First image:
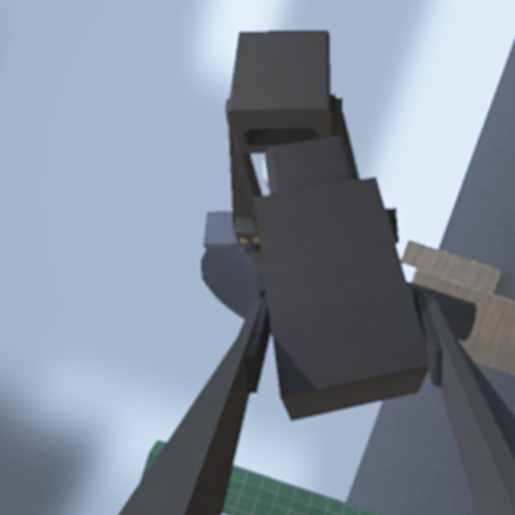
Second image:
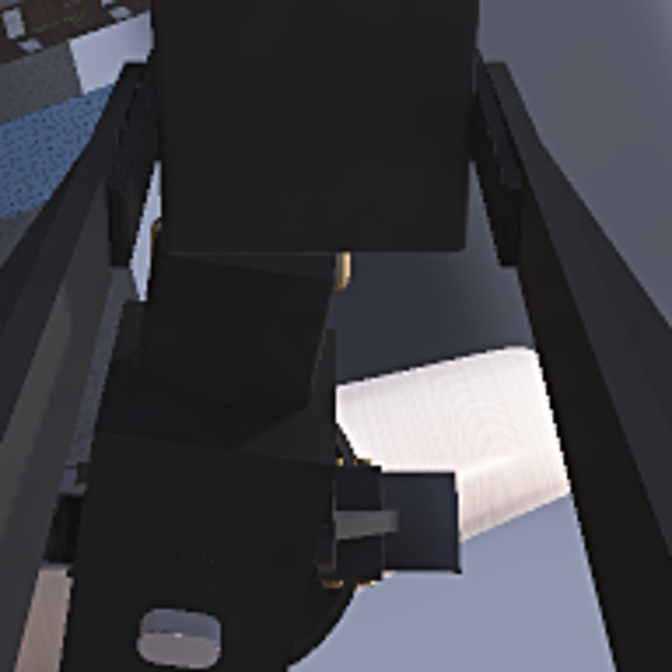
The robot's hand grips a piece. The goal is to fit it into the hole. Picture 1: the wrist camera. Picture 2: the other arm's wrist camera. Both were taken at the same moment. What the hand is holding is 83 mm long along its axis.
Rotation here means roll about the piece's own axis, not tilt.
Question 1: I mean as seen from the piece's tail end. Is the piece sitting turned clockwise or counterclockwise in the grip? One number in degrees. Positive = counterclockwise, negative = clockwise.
0

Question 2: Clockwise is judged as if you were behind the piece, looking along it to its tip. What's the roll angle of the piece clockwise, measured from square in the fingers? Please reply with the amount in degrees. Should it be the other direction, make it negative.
0
